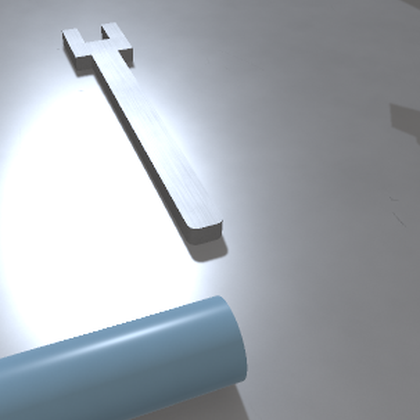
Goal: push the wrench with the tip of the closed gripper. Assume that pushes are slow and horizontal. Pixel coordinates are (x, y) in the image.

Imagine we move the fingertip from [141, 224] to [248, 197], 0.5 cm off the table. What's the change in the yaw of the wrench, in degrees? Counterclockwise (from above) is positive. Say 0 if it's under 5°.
20
